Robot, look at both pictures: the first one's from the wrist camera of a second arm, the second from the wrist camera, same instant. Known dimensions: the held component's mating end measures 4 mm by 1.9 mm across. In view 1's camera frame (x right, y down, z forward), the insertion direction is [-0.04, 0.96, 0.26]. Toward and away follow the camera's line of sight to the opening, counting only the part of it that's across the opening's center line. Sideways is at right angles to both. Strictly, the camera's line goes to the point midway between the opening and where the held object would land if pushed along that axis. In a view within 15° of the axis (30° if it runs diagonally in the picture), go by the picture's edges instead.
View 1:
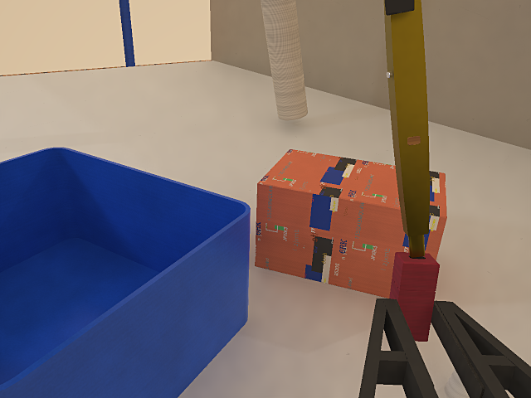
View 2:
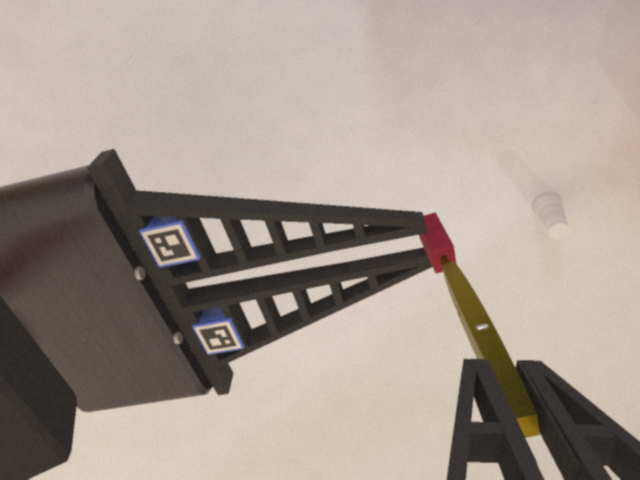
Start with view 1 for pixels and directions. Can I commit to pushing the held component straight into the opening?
No. Tilt the held component's tail end 9.9 degrees right and 6.7 degrees away from the camera, pivoting on its tip. Then push it straight in.
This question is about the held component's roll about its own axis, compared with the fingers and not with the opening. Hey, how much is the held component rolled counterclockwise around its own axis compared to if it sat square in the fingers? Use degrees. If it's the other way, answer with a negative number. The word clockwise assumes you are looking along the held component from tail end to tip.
16.8
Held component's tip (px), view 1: (417, 255)
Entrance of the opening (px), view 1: (417, 257)
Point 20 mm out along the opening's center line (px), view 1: (427, 186)
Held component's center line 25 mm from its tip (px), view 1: (411, 168)
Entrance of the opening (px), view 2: (445, 260)
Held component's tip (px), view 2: (445, 261)
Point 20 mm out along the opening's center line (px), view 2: (463, 297)
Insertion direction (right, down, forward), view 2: [-0.09, -0.55, 0.83]
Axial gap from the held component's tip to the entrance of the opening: 0.001 m
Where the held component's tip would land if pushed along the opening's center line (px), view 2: (445, 260)
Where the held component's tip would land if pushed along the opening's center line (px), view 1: (417, 257)
